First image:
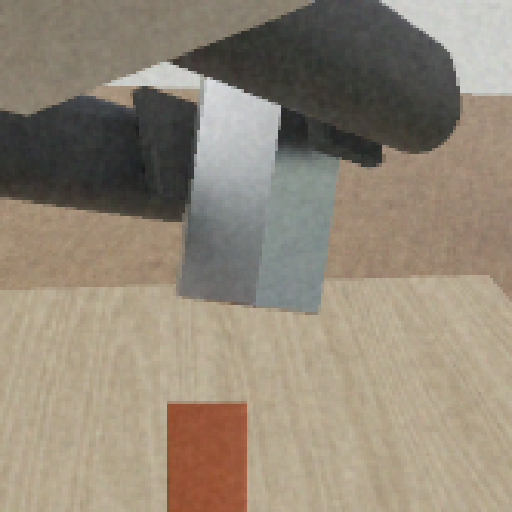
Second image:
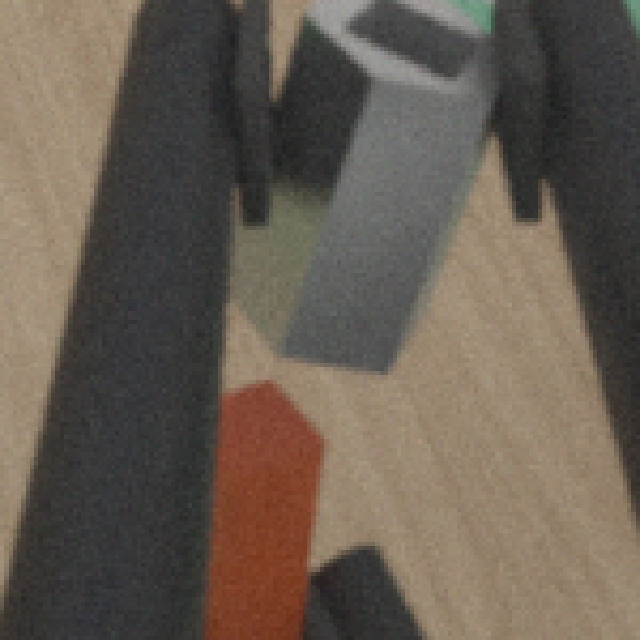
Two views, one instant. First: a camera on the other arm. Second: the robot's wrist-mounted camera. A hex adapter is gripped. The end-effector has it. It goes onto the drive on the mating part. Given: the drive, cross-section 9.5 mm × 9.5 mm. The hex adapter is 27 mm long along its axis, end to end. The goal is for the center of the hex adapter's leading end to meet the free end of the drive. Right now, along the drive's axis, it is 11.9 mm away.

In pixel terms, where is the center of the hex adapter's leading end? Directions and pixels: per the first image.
[243, 305]
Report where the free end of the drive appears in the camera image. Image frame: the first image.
[205, 403]
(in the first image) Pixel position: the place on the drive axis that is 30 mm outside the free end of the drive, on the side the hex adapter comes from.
[205, 160]
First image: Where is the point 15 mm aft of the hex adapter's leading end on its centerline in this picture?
[259, 181]
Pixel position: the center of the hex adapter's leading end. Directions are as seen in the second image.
[320, 301]
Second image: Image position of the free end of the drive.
[255, 425]
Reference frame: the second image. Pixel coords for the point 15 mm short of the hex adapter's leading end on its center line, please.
[371, 157]
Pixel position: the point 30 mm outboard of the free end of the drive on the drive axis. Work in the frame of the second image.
[293, 118]
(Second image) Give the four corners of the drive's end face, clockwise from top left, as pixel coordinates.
[182, 408], [271, 377], [329, 444], [236, 479]
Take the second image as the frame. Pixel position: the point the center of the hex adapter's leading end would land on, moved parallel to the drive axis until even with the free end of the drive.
[305, 417]
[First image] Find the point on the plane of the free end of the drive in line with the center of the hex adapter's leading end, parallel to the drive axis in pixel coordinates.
[243, 403]
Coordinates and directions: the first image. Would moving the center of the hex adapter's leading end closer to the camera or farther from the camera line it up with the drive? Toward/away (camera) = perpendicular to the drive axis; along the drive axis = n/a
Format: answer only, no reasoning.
farther
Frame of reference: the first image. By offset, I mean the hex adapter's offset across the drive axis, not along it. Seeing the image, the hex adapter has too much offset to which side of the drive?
The right
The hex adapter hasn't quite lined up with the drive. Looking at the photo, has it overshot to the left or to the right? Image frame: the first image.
It has overshot to the right.
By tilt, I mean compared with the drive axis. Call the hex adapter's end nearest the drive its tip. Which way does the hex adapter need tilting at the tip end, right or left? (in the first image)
Right
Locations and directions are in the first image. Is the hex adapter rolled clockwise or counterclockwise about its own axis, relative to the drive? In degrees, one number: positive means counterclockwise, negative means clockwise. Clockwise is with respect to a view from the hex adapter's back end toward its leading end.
+33
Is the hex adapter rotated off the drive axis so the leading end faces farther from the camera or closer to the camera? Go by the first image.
farther
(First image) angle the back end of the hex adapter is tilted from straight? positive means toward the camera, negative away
+7°
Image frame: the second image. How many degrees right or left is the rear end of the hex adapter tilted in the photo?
10° right.
